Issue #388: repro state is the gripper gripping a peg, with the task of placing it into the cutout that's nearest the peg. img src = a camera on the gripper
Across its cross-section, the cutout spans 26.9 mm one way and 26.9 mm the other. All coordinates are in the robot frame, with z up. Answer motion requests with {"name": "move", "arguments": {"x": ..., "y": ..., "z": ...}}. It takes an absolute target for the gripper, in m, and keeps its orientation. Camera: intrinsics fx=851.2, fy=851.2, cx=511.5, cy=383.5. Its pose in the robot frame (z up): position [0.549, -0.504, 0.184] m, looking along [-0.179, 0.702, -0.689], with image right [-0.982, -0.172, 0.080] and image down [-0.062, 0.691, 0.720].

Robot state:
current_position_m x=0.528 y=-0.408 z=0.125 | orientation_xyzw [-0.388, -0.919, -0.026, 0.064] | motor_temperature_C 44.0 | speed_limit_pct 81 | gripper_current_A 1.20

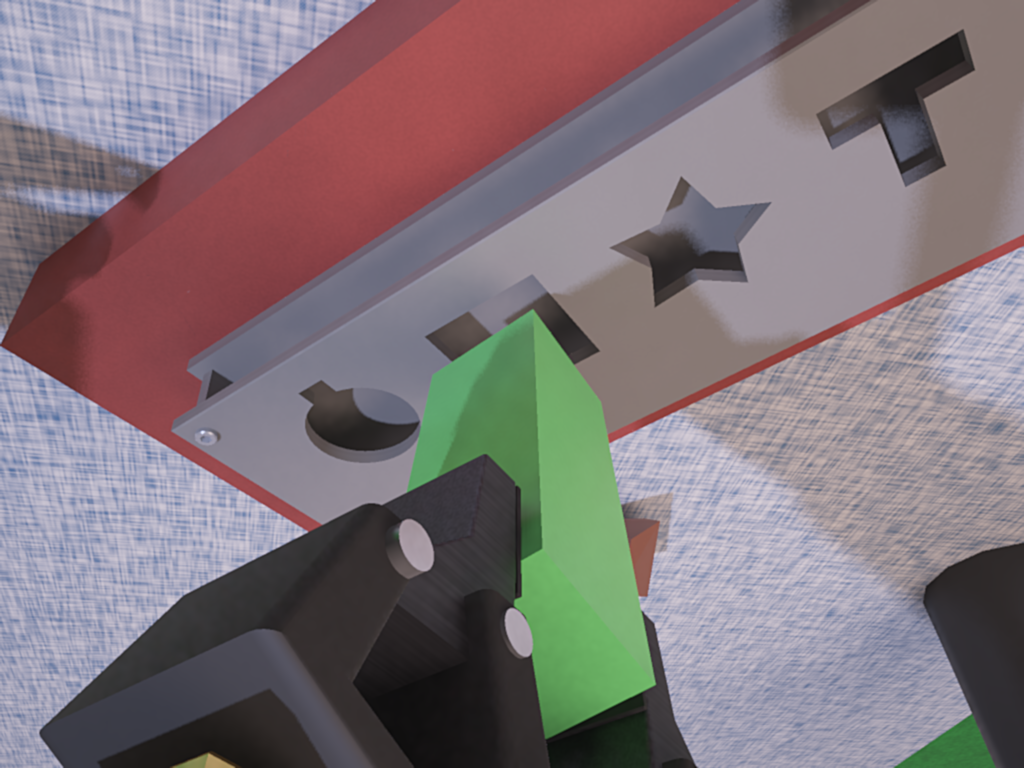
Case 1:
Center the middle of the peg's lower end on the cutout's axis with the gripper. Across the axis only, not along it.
{"name": "move", "arguments": {"x": 0.527, "y": -0.404, "z": 0.125}}
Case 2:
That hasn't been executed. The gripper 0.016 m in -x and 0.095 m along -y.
{"name": "move", "arguments": {"x": 0.512, "y": -0.503, "z": 0.125}}
